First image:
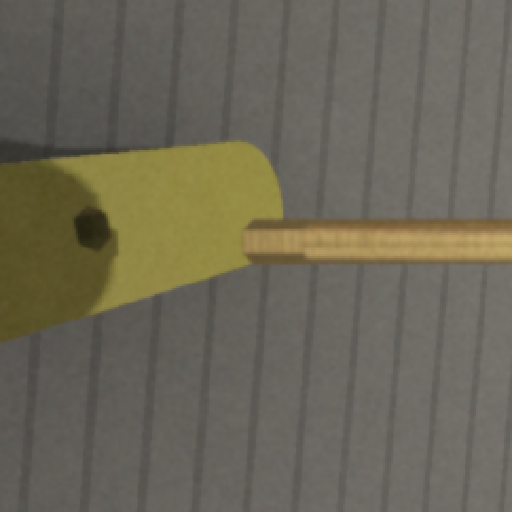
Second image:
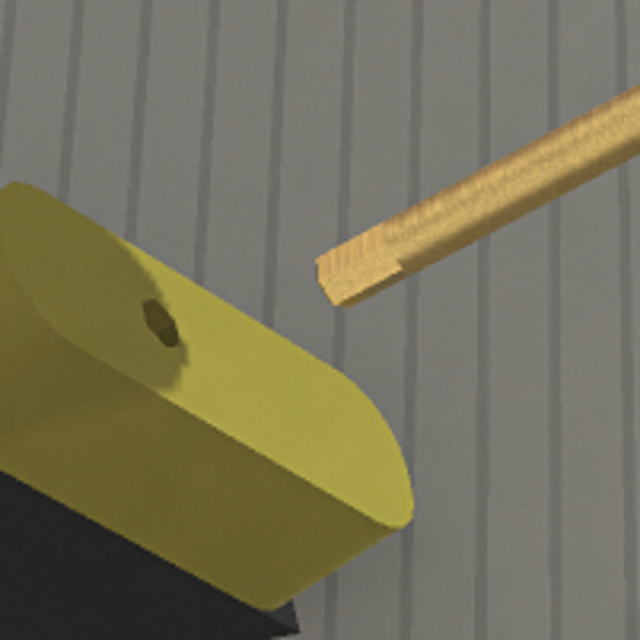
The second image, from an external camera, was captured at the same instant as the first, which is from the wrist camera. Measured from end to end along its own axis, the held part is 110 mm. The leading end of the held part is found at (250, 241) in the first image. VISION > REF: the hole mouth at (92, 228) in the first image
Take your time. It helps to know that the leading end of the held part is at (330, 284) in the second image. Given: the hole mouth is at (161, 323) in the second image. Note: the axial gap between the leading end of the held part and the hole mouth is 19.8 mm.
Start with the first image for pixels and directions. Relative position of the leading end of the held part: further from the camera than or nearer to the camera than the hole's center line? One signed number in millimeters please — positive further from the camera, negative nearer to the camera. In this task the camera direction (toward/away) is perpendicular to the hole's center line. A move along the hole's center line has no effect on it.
+6.1
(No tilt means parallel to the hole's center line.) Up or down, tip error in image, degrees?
Up 5°
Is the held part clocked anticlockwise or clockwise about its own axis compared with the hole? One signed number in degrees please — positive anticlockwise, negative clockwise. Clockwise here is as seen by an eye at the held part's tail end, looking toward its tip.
-9
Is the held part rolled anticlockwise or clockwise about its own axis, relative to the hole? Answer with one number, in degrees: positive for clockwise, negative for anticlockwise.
+9
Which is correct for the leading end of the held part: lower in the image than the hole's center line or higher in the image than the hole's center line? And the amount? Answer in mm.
lower, 3.9 mm
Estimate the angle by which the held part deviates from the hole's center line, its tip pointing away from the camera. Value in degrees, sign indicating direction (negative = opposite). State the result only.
-3
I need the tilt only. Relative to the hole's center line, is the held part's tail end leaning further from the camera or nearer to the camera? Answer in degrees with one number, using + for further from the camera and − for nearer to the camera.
+3
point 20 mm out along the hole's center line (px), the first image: (222, 217)
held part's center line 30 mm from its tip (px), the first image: (445, 241)
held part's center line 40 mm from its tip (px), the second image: (619, 129)
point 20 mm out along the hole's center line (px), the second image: (293, 233)
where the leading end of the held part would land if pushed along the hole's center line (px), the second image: (199, 372)
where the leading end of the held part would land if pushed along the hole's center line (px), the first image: (127, 251)
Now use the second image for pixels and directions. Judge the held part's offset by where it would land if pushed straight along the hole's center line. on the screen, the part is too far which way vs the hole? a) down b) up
a
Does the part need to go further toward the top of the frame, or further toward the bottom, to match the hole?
Further toward the top
